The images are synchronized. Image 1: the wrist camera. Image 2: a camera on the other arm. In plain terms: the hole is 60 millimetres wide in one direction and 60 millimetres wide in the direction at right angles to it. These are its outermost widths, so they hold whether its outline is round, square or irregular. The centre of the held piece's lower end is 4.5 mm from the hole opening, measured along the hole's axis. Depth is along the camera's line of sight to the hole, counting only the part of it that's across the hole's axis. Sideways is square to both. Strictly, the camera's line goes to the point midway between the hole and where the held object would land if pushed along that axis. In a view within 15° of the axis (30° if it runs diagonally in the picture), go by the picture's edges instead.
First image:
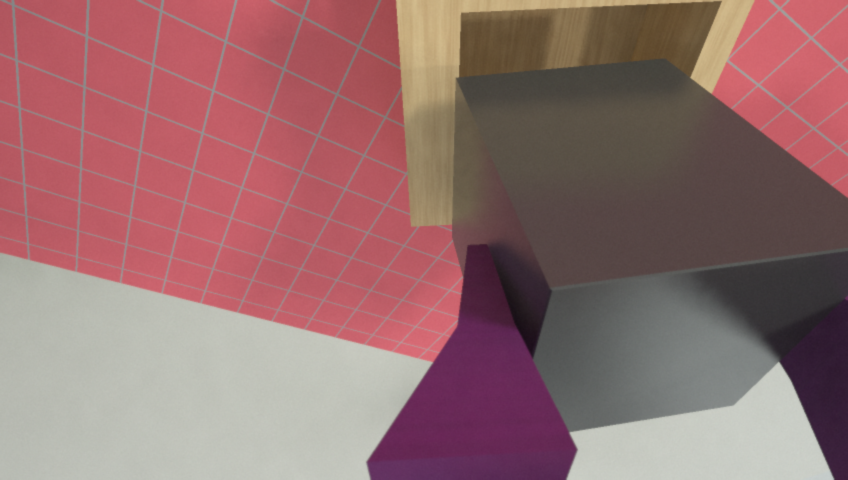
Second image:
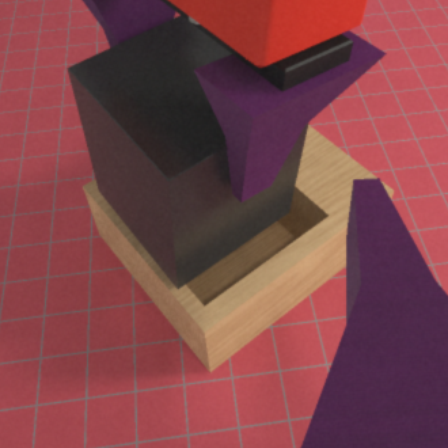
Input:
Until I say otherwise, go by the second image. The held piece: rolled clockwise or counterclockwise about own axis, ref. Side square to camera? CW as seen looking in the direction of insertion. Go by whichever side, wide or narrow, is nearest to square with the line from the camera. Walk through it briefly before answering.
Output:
Across its leading end, its midline runs from (136, 238) to (245, 169)
Square to the camera, that would run from (125, 204) to (261, 200)
So it's rolled about 35° counterclockwise
Answer: counterclockwise
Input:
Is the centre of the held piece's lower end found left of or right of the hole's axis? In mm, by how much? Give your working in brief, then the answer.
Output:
Leading end at (193, 202), hole at (219, 208)
Gap along the axis ≈ 4.5 mm
Pushed straight in, it lands at (194, 209)
Its miss has a component of 25.0 px left
Scale that way ≈ 2.57 px/mm
Offset = 25.0 / 2.57 = 9.7 mm
Answer: left, 9.7 mm
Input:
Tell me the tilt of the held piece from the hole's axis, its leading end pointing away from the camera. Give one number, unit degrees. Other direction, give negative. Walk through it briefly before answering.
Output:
If it were straight, the held piece would be seen about 38° from end-on
It's seen about 34° from end-on
Its tail end leans 38 - 34 = 4° closer to the camera, so its leading end points farther from the camera
Answer: +4
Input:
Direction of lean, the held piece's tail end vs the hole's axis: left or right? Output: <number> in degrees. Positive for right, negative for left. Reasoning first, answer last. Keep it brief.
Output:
Leading end at (193, 202)
50 mm back along its center line: (191, 114)
If it were straight, that would be at (181, 105)
The difference has a component of 9.1 px right
At about 3.17 px/mm, that's 9.1 / 3.17 = 2.9 mm
Its tail end leans asin(2.9 / 50) = 3° that way, so its leading end points left
Answer: +3
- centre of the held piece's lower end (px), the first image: (544, 158)
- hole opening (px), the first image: (565, 124)
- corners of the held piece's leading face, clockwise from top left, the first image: (455, 76), (664, 57), (608, 216), (451, 235)
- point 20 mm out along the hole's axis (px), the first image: (588, 166)
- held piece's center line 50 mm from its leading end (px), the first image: (627, 298)
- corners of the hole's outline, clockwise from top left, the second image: (113, 200), (231, 130), (329, 215), (204, 306)
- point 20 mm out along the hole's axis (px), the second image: (217, 174)
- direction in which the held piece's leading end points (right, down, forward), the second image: [-0.04, 0.59, 0.81]
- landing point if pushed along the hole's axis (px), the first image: (540, 149)
